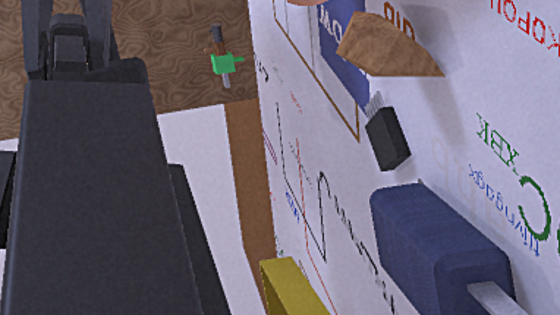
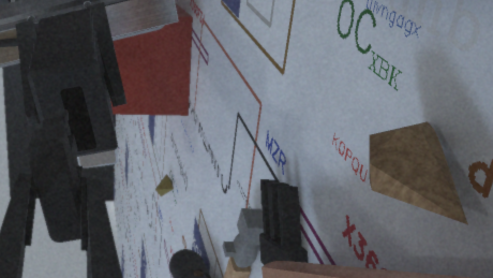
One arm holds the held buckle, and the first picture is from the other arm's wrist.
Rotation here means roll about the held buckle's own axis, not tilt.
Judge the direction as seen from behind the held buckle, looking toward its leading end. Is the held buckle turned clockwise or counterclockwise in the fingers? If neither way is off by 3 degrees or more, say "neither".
Counterclockwise
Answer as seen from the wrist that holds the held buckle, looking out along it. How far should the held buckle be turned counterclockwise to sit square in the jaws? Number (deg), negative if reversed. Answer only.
-17
